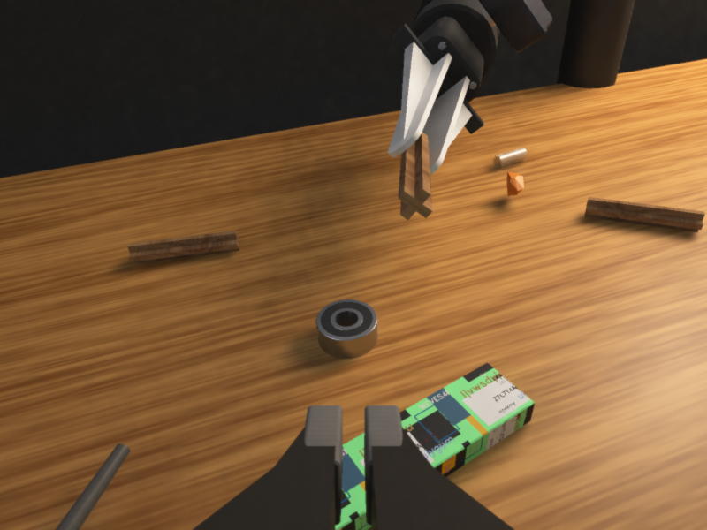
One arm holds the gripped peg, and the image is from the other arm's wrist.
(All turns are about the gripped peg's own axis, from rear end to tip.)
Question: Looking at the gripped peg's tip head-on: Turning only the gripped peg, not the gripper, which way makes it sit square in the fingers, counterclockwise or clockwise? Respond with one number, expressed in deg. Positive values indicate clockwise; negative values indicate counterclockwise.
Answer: 11.8
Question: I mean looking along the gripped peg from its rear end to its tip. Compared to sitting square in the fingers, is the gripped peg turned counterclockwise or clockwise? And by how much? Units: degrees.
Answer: clockwise, 11.8 degrees
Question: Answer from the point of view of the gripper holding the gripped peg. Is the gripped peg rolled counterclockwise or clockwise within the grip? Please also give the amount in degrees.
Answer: clockwise, 11.8 degrees
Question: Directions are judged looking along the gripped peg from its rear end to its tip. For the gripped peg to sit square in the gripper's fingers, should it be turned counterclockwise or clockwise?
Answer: counterclockwise
